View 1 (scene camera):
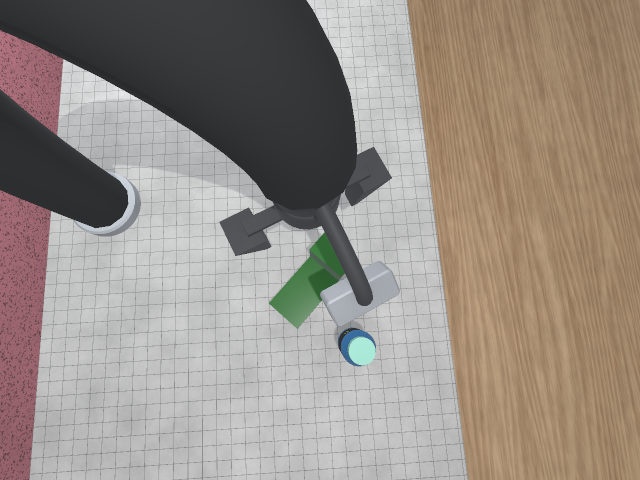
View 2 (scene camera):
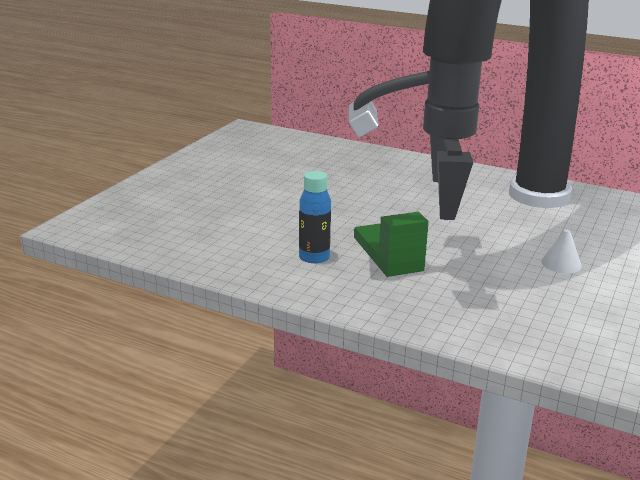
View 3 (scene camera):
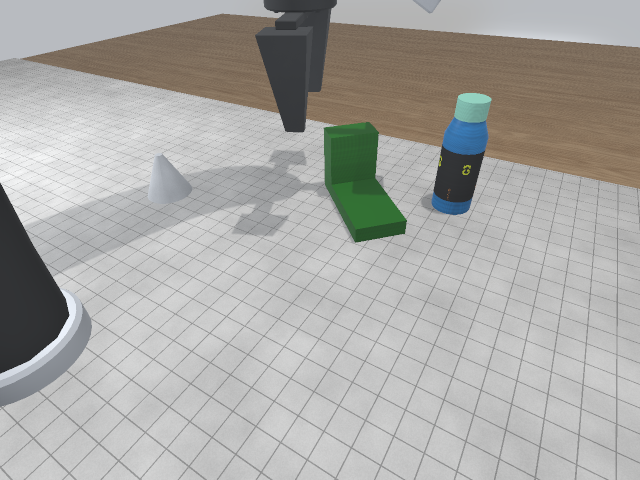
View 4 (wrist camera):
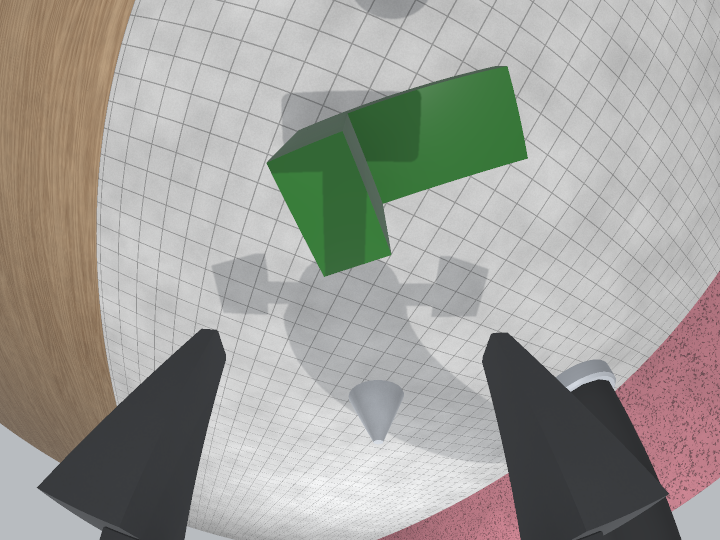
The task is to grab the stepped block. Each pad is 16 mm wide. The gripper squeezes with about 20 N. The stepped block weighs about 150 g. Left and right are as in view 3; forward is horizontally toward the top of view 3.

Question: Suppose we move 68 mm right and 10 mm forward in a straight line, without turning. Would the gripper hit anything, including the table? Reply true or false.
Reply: false
